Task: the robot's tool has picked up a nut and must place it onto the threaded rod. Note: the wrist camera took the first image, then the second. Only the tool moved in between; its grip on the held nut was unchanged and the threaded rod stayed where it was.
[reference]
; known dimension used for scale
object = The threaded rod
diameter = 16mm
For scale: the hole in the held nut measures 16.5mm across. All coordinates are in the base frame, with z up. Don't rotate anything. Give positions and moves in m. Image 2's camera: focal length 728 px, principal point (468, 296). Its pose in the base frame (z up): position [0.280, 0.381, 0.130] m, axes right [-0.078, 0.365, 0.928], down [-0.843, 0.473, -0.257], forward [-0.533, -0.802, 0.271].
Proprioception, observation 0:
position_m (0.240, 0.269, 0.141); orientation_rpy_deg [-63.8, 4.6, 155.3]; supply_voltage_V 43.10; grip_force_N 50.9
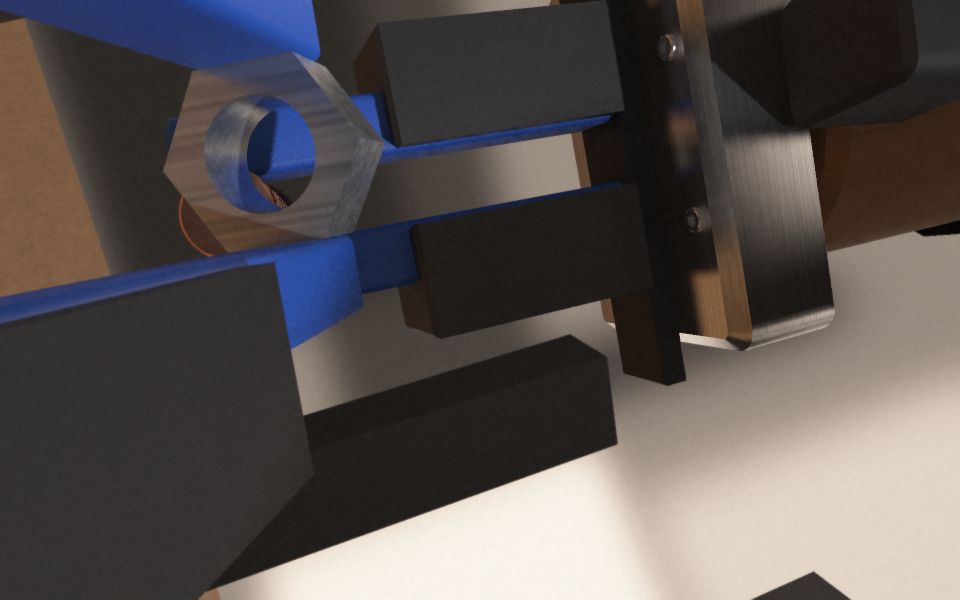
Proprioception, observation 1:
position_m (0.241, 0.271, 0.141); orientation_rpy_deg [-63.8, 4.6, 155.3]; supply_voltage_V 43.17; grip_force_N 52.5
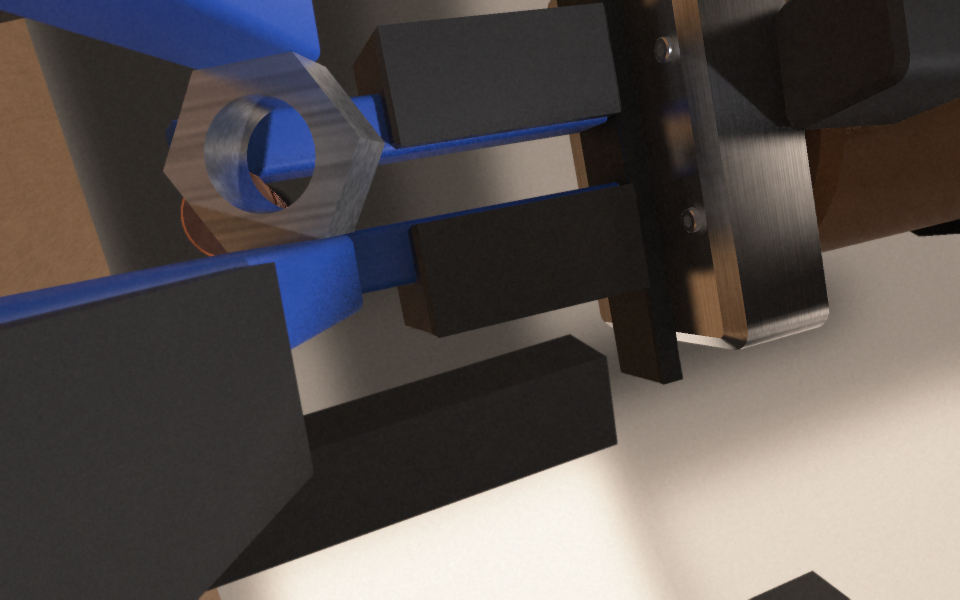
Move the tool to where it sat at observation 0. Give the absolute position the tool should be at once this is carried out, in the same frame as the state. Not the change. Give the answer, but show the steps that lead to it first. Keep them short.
Now at (0.241, 0.271, 0.141)
Move by (-0.001, -0.002, 0.000)
x: 0.241 - 0.001 = 0.240
y: 0.271 - 0.002 = 0.269
z: 0.141 + 0.000 = 0.141
=> (0.240, 0.269, 0.141)

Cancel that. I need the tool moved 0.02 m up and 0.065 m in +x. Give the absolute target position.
(0.306, 0.271, 0.161)
